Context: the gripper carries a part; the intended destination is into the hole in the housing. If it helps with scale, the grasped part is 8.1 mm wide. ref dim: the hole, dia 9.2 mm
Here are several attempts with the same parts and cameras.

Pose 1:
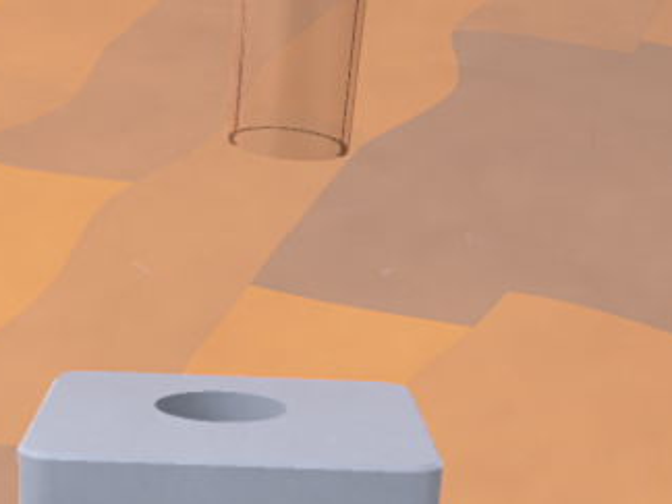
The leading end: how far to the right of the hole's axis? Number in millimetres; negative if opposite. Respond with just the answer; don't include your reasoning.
+3.9

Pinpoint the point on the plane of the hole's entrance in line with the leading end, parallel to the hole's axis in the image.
(277, 408)

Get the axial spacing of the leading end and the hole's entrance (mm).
17.7 mm

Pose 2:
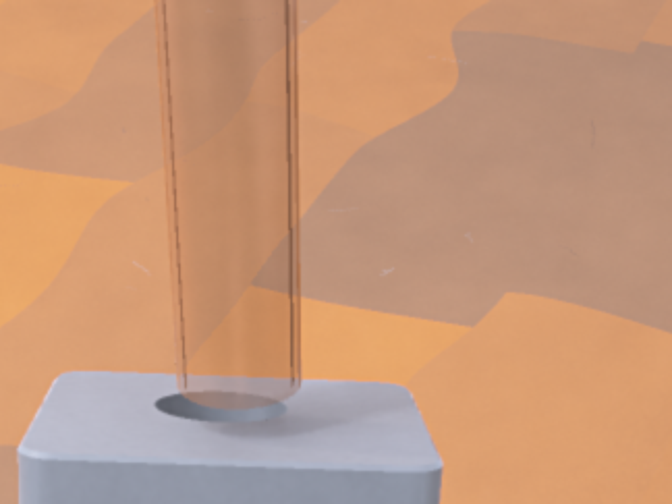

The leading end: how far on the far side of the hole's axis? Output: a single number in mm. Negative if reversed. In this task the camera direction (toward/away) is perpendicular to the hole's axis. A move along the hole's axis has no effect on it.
-6.2

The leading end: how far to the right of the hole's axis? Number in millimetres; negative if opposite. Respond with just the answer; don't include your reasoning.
+1.2

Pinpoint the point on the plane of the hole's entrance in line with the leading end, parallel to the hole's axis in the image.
(237, 428)

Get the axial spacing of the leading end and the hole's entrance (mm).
3.1 mm

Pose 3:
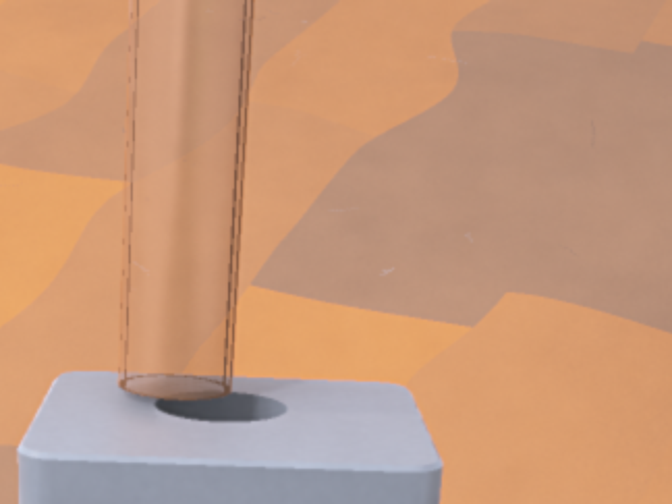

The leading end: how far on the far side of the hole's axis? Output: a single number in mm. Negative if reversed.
+2.7

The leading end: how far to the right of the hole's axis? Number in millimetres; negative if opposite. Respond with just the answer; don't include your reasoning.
-3.3

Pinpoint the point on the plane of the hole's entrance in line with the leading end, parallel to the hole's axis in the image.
(174, 395)

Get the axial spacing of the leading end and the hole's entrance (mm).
0.7 mm

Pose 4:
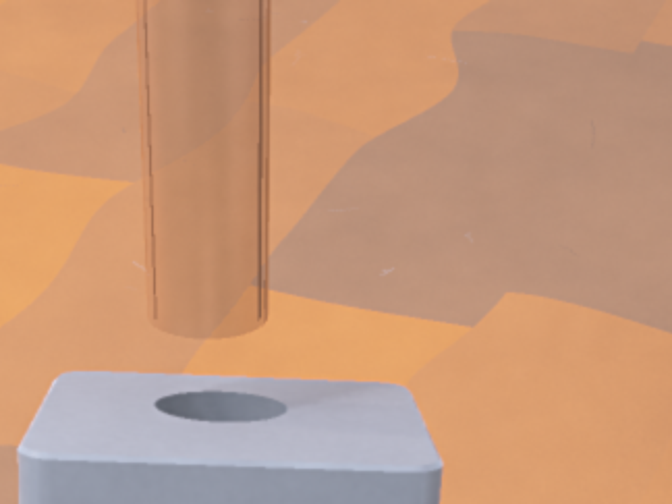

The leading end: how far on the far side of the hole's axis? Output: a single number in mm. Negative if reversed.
-1.5

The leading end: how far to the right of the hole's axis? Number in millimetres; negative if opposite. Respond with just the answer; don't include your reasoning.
-1.1

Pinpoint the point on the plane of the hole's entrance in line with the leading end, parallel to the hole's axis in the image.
(205, 410)

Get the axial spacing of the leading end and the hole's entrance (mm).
6.5 mm
